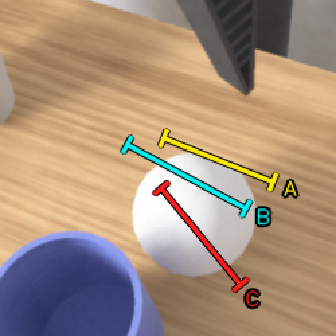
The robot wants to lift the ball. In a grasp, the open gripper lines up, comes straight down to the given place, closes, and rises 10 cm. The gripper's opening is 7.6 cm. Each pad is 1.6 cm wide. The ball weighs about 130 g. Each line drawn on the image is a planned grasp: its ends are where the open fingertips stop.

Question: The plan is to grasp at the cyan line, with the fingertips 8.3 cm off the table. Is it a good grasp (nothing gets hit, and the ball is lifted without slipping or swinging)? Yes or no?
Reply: No
